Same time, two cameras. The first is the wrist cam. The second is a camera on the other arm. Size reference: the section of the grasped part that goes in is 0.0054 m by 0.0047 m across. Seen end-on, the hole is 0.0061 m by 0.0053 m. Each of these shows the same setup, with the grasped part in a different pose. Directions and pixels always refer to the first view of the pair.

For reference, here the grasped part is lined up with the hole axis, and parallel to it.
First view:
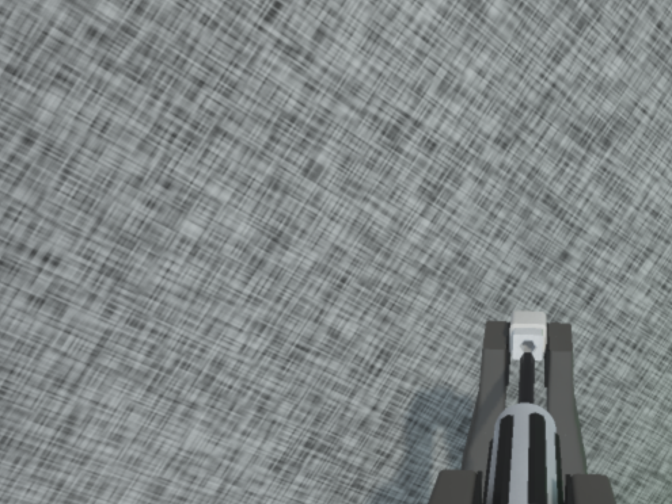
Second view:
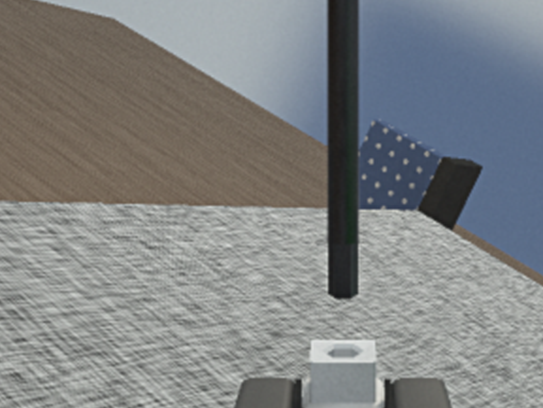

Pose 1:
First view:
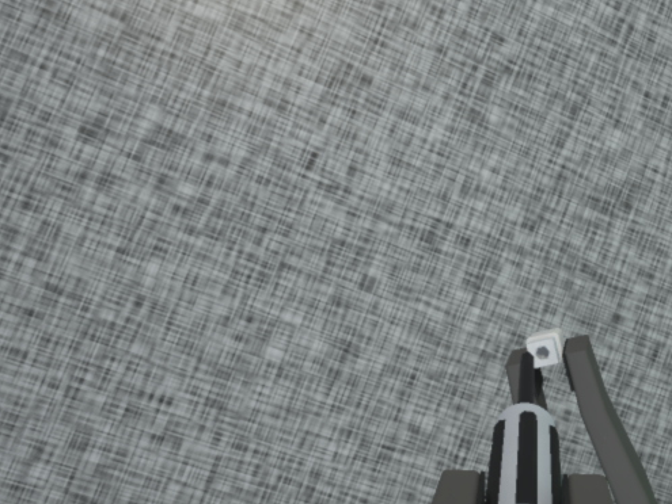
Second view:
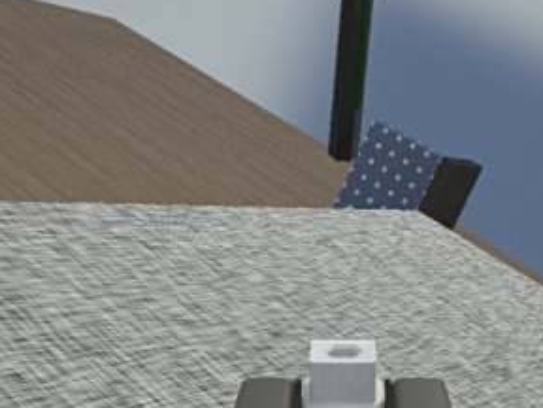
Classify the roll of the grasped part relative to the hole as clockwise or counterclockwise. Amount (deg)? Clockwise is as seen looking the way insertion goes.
counterclockwise, 1 degree

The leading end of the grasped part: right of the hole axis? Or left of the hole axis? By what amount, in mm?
left, 1.1 mm

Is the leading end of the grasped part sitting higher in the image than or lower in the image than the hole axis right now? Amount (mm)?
higher, 4.4 mm

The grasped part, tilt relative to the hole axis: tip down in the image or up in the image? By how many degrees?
up, 13 degrees

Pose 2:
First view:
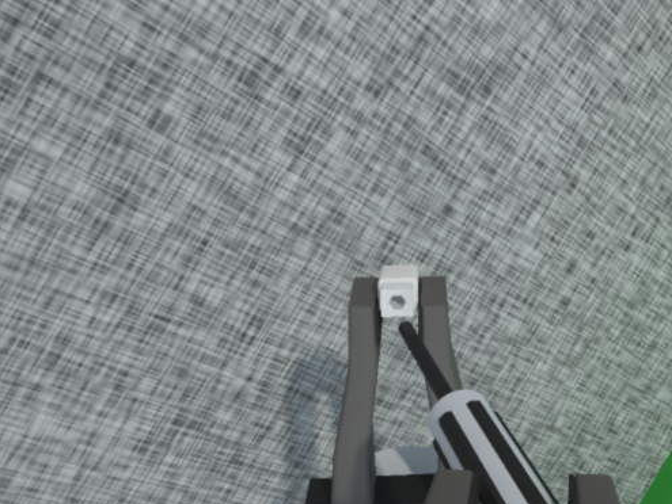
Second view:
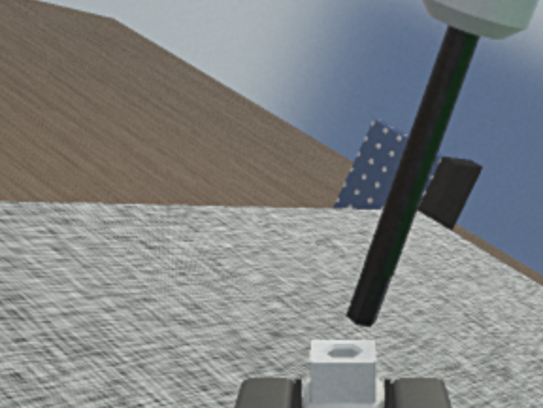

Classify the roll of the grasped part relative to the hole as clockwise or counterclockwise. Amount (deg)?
counterclockwise, 9 degrees

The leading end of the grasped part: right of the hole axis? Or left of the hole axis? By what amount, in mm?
right, 3.6 mm

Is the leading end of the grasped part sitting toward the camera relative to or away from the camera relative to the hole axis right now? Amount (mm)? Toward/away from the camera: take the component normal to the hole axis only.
away, 5.6 mm

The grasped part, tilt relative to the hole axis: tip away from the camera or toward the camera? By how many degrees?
toward, 4 degrees
